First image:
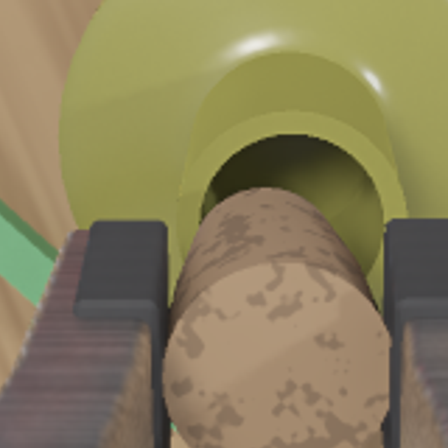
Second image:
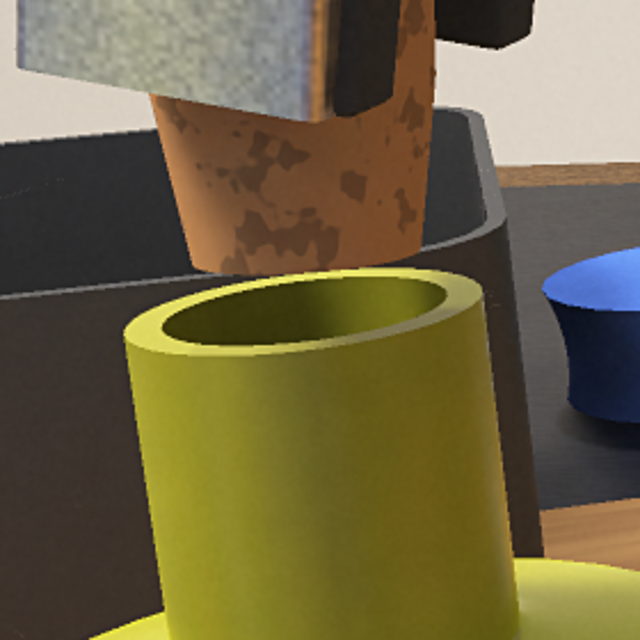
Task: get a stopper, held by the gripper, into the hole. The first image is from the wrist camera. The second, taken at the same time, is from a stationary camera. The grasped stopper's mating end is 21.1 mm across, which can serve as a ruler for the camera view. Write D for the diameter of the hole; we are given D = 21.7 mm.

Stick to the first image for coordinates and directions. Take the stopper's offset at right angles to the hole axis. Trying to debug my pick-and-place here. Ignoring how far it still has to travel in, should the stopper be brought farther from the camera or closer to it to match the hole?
Closer
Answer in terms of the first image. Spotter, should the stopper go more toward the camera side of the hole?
Yes
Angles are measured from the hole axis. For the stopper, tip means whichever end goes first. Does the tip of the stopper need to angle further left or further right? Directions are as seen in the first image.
Further right
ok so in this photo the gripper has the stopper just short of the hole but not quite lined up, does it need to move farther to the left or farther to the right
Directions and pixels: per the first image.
farther to the right
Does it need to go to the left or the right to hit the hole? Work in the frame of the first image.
right
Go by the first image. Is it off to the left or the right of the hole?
left
